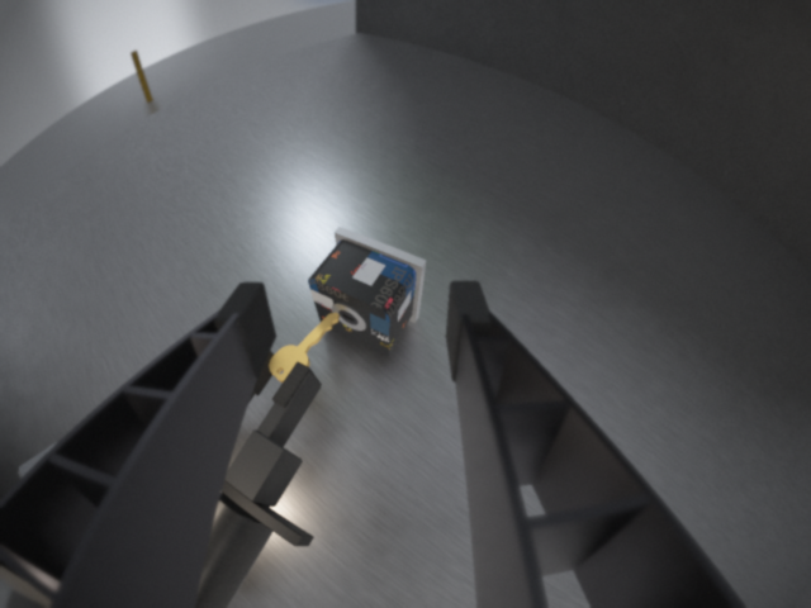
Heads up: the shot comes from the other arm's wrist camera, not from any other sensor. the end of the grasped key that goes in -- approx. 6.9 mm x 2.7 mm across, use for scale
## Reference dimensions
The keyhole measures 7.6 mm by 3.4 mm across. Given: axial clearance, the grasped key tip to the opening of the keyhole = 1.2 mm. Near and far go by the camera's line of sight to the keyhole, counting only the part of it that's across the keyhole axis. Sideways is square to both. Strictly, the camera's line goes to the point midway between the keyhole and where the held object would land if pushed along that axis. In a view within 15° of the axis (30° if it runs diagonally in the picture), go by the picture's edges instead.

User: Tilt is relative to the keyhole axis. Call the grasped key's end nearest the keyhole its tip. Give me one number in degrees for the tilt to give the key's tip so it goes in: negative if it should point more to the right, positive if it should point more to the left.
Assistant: +9°
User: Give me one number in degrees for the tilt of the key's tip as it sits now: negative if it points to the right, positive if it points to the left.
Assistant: -9°
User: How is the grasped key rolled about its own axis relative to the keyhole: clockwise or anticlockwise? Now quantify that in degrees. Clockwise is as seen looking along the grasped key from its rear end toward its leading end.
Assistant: Hard to tell from this view: somewhere between 22° clockwise and 26° anticlockwise. A closer look or another angle would help.
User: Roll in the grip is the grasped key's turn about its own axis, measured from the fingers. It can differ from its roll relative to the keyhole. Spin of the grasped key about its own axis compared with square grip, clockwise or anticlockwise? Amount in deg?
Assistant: Can't tell exactly from this view: probably between 14° clockwise and 34° anticlockwise. I'd look again from closer, or from another side.
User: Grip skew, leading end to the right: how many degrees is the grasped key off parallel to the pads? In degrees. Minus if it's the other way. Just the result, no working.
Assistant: +10
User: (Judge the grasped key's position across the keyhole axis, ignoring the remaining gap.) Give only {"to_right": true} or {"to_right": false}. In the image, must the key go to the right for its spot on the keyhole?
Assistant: {"to_right": true}
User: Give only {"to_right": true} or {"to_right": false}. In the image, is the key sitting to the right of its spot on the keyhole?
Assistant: {"to_right": false}
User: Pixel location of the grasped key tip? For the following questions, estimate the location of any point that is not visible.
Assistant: (337, 314)
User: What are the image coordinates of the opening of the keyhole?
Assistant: (348, 317)
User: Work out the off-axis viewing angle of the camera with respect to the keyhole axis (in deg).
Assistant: 66°
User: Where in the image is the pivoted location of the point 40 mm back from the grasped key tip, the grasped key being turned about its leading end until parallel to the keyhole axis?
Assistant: (298, 372)
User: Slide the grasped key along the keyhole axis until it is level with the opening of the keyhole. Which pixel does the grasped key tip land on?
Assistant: (338, 312)
